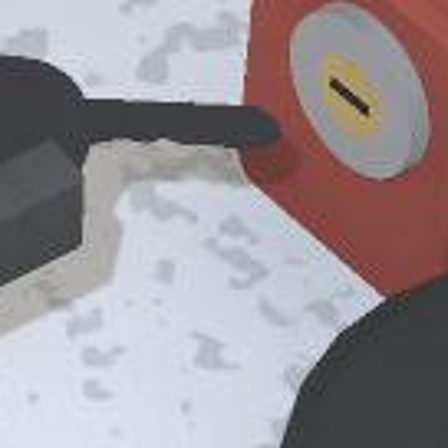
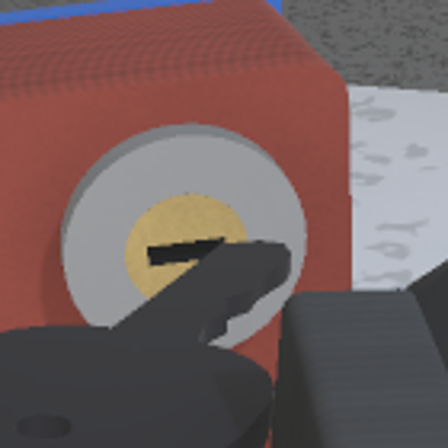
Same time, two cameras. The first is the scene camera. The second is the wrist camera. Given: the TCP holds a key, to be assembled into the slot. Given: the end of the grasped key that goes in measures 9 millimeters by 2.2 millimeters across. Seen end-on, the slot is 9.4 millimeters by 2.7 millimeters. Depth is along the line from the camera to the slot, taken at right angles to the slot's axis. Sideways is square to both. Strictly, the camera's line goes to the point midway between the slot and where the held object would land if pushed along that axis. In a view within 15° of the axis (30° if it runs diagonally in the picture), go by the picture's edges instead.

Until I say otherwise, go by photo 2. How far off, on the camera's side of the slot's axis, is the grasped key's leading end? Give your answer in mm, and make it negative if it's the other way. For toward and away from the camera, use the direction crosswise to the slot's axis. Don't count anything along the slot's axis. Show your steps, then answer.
Photo 2: leading end at x=271, y=251, slot at x=186, y=251
Photo 1: leading end at x=278, y=131, slot at x=349, y=96
Let g be the gap along the axis, d the offset away from photo 2's camera, and s the offset to the right in photo 2
s ≈ 8.4 mm
In photo 2 it looks 3.5 mm out along the axis: 0.45 g + 0.89 d - 0.05 s = 3.5
In photo 1 it looks 12.5 mm out along the axis: 0.85 g + 0.29 d - 0.44 s = 12.5
Solving: g = 21.2 mm, d = -6.3 mm
=> 6.3
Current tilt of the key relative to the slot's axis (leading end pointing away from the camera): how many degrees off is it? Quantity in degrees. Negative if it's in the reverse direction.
22
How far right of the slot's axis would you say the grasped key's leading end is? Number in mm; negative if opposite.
8.4
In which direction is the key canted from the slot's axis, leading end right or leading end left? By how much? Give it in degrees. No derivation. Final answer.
24° right
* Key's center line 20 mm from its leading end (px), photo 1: x=156, y=126
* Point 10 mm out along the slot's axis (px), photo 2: x=202, y=288
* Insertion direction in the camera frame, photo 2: [-0.07, -0.29, 0.96]
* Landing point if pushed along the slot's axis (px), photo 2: x=229, y=177
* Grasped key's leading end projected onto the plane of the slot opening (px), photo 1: x=377, y=75
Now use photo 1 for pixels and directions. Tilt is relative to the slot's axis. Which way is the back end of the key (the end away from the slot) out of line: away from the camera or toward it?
Away from the camera
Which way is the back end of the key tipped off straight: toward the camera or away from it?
The back end is tipped away from the camera.
